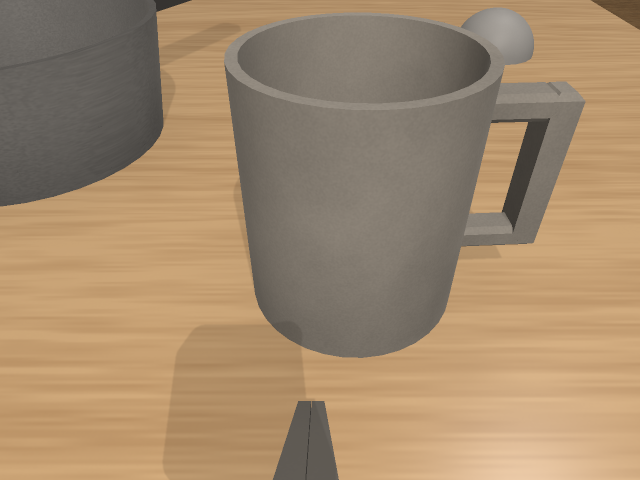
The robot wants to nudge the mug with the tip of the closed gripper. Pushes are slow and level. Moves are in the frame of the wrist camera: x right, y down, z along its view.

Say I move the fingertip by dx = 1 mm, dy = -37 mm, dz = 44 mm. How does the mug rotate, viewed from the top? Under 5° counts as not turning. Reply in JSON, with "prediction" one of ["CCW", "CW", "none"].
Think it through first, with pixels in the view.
The push goes from (311, 416) to (317, 272).
In the view, it goes mostly up.
The center of mass is at (372, 199). Projected to the push's height, it's at (368, 255).
The push's line passes left of the center of mass.
Pushing up, left of the center of mass, turns it clockwise.
Answer: {"prediction": "CW"}
